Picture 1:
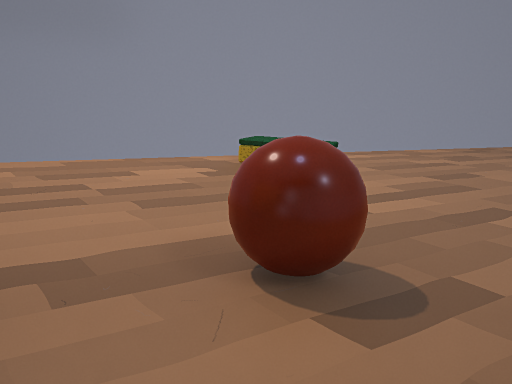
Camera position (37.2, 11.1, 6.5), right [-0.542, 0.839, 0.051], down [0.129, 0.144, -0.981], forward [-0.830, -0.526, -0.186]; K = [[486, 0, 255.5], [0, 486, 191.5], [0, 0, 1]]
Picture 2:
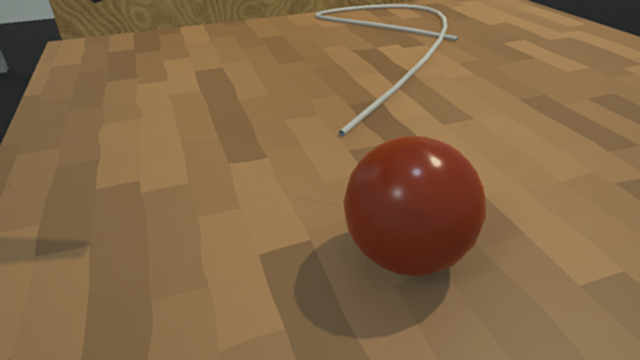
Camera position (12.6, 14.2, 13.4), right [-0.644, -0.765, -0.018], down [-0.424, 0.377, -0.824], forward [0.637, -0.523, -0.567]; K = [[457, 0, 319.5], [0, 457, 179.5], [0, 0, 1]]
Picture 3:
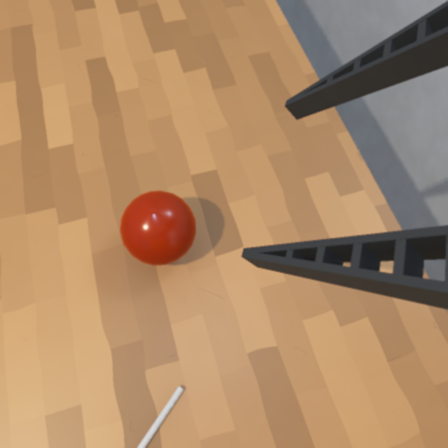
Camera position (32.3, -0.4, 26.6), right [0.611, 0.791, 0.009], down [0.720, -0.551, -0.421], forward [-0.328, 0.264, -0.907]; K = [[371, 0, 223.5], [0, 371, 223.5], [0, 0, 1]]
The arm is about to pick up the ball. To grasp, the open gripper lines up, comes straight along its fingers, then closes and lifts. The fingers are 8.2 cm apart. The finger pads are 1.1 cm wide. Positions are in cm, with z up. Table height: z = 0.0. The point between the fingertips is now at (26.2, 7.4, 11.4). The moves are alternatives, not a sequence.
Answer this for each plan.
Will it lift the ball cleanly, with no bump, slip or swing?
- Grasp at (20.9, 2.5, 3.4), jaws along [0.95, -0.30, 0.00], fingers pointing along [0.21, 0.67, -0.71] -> Yes
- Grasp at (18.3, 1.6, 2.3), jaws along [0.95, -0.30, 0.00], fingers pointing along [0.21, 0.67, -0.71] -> No
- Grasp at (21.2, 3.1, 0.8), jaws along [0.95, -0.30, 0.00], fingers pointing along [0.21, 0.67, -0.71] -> Yes
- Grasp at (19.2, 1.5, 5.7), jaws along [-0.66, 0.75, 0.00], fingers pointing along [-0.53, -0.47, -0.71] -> No
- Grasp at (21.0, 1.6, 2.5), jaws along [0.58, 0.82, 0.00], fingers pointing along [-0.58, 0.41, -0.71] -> Yes
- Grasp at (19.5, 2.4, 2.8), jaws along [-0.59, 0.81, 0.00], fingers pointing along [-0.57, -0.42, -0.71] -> Yes
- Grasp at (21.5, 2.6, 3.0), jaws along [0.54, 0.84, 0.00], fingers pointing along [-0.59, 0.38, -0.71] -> Yes
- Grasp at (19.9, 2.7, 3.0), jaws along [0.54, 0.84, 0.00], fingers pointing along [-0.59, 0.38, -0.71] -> Yes
